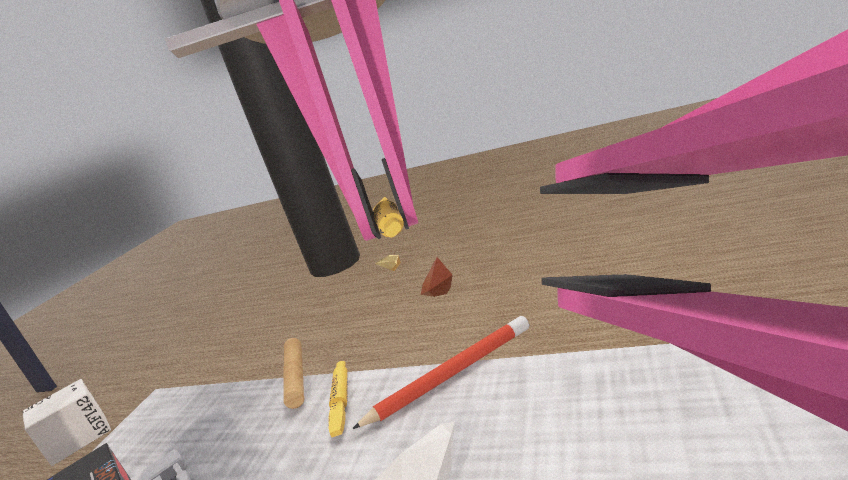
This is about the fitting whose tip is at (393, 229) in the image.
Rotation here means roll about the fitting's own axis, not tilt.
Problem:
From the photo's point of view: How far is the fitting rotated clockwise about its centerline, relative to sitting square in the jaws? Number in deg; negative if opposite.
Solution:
-27
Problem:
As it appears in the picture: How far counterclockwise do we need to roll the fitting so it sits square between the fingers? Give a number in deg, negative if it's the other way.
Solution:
-27
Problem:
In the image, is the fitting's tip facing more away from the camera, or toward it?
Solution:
toward
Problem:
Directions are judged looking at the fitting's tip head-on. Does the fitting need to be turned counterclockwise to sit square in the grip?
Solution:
no
